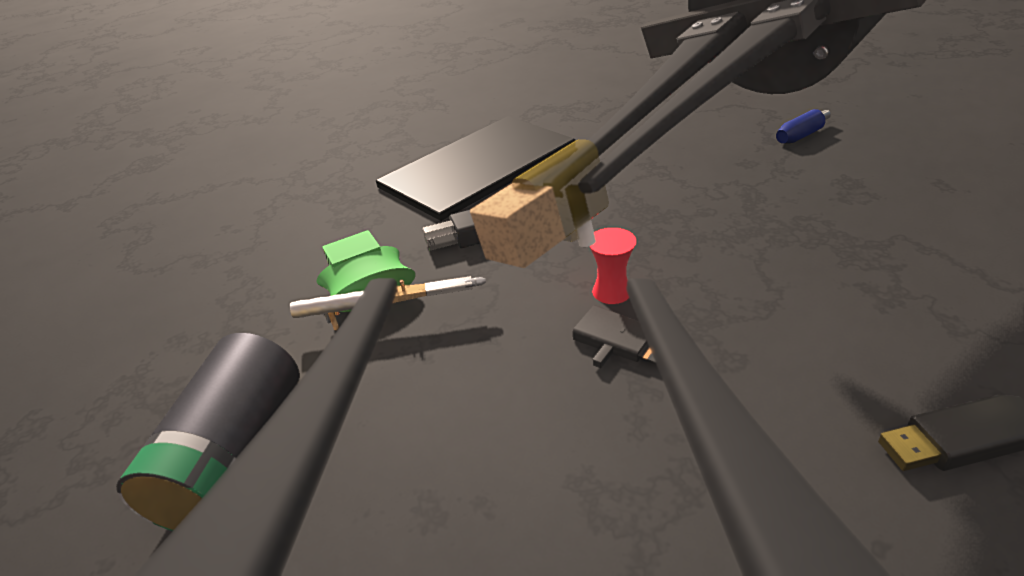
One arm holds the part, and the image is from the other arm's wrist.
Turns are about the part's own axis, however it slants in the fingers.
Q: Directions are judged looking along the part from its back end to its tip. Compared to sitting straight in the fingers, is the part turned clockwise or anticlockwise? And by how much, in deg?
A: anticlockwise, 5 deg
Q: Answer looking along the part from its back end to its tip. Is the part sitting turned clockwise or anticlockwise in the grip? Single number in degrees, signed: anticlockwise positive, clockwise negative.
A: 5
